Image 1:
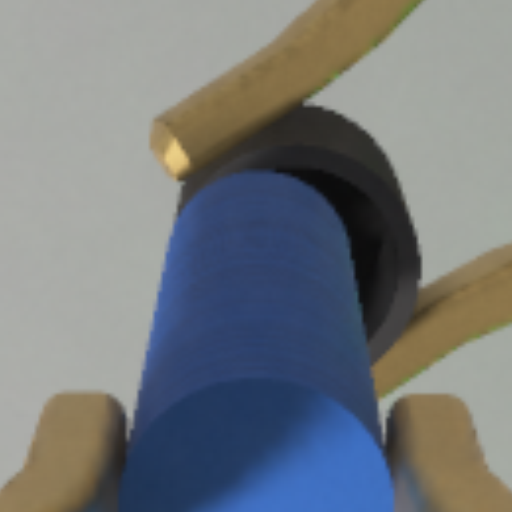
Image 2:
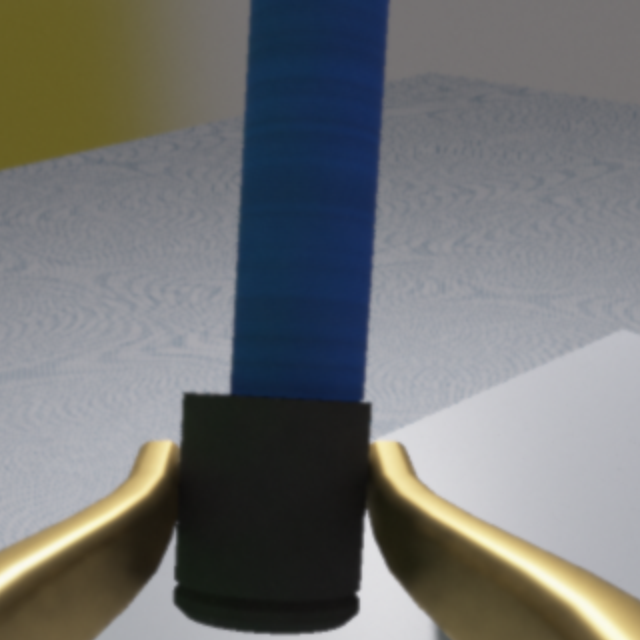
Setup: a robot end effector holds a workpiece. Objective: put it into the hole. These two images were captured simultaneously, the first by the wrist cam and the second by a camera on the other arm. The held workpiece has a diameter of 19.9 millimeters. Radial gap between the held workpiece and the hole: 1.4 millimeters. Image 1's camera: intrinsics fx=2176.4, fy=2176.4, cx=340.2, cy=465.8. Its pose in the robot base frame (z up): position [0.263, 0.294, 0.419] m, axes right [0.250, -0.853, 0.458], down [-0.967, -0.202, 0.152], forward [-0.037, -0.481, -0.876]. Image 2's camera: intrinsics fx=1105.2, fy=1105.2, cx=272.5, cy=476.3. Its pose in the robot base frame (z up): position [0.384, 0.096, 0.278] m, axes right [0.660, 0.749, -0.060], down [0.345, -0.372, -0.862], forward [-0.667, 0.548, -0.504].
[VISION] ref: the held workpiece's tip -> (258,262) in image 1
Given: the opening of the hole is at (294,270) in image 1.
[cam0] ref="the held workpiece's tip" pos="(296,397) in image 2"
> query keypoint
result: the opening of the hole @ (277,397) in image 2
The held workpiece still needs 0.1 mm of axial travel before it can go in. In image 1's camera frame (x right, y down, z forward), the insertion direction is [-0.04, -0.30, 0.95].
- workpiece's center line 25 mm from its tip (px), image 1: (258,317)
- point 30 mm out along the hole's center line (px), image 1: (299,339)
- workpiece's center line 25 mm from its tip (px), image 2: (306,225)
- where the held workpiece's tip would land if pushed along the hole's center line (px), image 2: (296,398)
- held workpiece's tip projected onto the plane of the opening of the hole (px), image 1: (258,261)
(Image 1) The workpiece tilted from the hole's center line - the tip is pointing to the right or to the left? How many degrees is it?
0°
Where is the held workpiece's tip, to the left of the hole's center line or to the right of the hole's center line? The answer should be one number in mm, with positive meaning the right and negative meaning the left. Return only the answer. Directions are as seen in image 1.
-3.9
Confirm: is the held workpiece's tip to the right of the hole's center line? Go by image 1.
no
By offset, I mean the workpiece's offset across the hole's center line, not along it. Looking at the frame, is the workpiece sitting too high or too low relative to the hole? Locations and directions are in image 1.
Too high
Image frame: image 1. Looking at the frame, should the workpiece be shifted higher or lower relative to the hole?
Lower
